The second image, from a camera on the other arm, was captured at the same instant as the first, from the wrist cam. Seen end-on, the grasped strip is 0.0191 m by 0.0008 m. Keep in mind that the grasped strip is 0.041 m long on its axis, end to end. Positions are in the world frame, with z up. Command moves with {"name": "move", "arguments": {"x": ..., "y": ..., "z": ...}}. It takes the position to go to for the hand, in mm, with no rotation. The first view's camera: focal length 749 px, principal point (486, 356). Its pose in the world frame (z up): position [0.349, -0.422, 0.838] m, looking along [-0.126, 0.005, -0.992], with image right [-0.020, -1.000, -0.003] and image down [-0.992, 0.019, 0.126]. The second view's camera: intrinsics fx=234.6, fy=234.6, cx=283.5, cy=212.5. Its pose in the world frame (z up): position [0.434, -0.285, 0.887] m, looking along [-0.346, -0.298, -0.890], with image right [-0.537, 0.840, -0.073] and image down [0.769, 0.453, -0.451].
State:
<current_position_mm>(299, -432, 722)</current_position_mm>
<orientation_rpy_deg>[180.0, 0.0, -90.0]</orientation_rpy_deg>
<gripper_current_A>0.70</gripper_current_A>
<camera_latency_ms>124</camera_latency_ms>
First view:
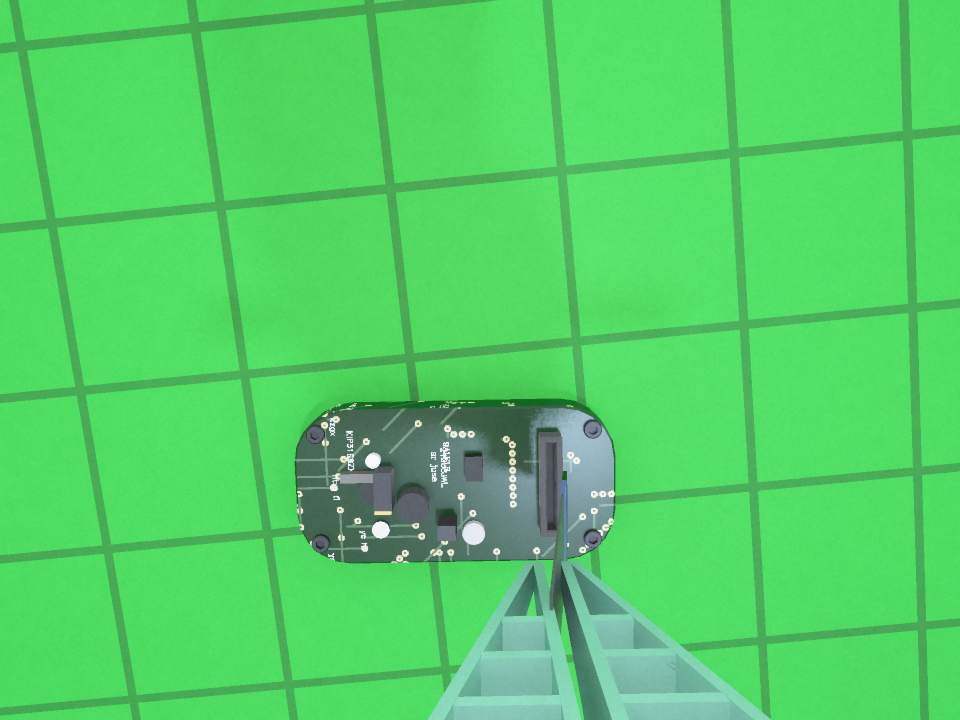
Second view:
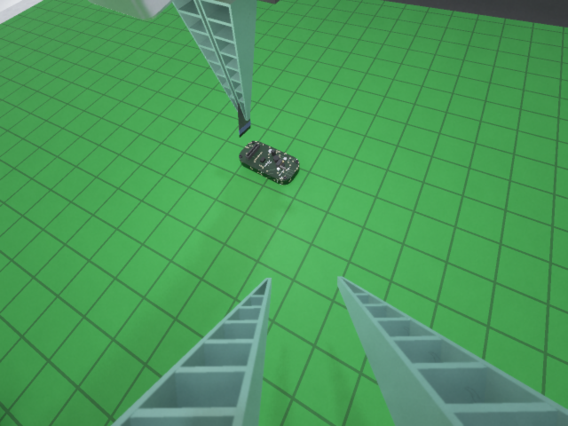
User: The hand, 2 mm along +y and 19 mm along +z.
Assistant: {"name": "move", "arguments": {"x": 299, "y": -430, "z": 741}}
